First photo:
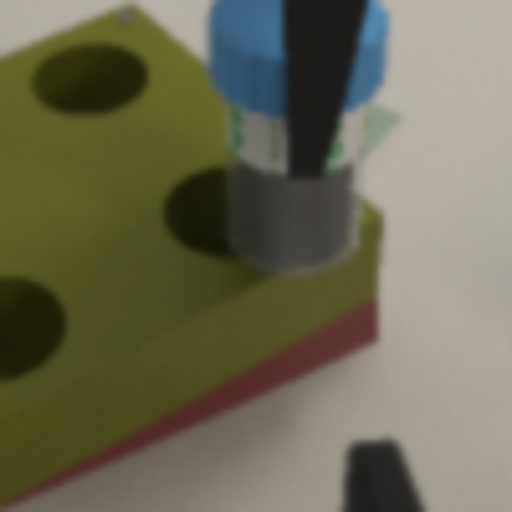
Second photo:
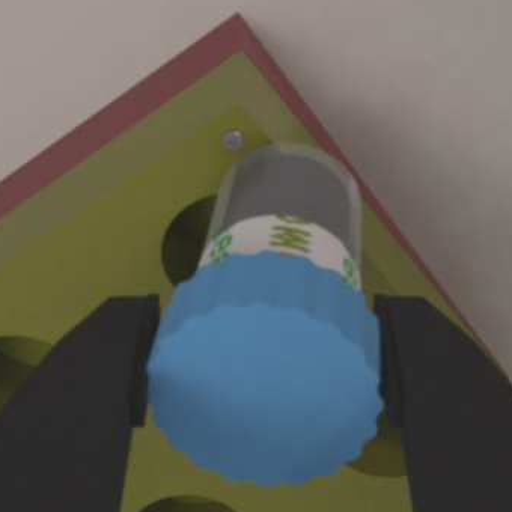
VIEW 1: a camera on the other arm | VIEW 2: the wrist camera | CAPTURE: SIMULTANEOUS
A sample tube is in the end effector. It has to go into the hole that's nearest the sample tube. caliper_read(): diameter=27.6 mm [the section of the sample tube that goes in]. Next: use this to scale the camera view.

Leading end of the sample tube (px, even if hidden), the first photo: (293, 238)
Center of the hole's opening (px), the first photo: (229, 210)
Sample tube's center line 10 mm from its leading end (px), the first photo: (294, 200)
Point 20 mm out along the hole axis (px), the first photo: (228, 141)
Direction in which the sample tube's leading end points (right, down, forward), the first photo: [0.04, 0.81, 0.58]
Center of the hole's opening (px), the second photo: (233, 255)
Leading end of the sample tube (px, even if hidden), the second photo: (289, 203)
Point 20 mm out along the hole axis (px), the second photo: (230, 316)
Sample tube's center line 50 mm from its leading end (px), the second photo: (265, 378)
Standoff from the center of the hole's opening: 2.5 mm
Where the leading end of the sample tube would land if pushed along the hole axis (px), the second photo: (289, 196)
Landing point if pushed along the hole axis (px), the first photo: (293, 246)
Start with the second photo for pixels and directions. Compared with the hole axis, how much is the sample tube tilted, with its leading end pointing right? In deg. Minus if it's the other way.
5.4
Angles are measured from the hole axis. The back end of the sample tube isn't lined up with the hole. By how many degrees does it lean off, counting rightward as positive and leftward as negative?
-5.4°
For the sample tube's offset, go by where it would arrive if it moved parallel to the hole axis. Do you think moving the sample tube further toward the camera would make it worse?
Yes
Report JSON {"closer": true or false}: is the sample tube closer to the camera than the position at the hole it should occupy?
{"closer": true}
